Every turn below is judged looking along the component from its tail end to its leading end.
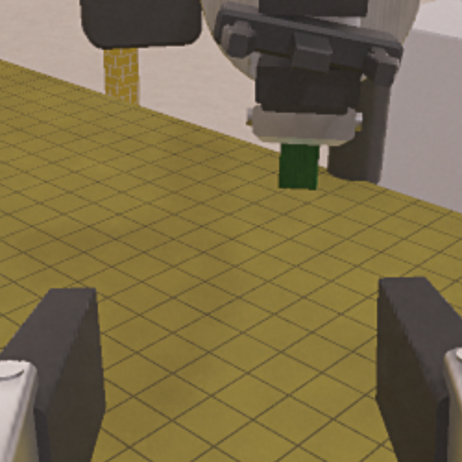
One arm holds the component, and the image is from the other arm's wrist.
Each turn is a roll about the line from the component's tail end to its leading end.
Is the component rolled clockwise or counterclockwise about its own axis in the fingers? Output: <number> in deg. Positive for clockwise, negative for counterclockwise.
-9
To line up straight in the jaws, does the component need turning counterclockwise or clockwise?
Clockwise
